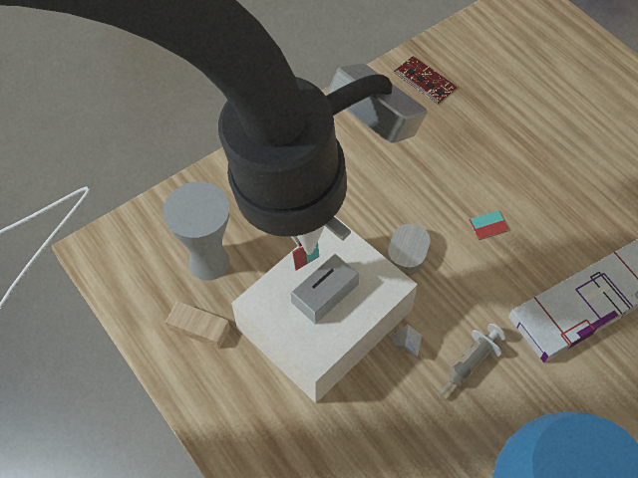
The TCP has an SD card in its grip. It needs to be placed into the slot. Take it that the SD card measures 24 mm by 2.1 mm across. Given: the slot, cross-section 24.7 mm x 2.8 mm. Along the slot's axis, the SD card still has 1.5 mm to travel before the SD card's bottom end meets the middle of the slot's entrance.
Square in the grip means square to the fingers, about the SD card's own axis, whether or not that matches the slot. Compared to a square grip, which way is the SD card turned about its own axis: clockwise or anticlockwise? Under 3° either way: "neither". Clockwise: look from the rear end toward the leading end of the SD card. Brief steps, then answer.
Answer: Across its leading end, its midline runs from (295, 270) to (318, 256)
Square in the fingers, that would run from (296, 272) to (316, 254)
So it's rolled about 12° clockwise
So: clockwise
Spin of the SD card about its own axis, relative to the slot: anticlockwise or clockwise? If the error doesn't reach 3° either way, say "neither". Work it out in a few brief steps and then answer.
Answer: Across its leading end, its midline runs from (295, 270) to (318, 256)
Matched to the slot, that would run from (296, 272) to (316, 254)
So it's rolled about 12° clockwise
So: clockwise
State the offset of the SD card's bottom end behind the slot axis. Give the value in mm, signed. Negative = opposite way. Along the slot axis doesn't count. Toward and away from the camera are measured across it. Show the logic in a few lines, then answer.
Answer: Leading end at (307, 263), slot at (323, 278)
Gap along the axis ≈ 1.5 mm
Pushed straight in, it lands at (307, 263)
Its miss has a component of 14.6 px away from the viewer
Scale that way ≈ 1.04 px/mm
Offset = 14.6 / 1.04 = 14.0 mm
So: 14.0
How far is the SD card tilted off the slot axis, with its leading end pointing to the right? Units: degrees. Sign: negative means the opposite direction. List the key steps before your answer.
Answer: Leading end at (307, 263)
10 mm back along its center line: (306, 257)
If it were straight, that would be at (306, 257)
The difference has a component of 0.6 px to the left
At about 1.19 px/mm, that's 0.6 / 1.19 = 0.5 mm
Its rear end leans asin(0.5 / 10) = 3° that way, so its leading end points to the right
So: 3
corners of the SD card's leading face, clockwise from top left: (294, 269), (318, 255), (319, 256), (295, 271)
